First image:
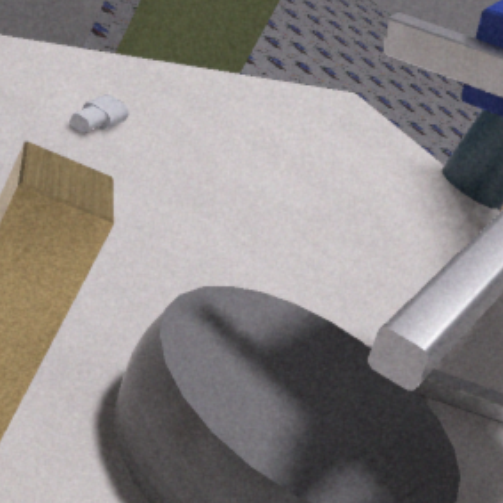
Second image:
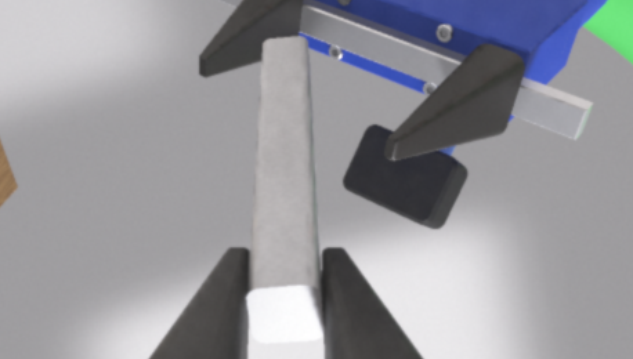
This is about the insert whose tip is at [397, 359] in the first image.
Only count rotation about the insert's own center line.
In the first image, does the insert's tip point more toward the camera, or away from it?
Toward
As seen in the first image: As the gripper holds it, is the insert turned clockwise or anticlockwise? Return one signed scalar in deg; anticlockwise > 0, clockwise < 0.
-5.7
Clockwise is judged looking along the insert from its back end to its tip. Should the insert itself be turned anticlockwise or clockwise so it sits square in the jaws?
Clockwise
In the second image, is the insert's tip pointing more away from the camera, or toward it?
Away
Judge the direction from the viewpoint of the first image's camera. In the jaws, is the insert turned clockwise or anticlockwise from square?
Clockwise
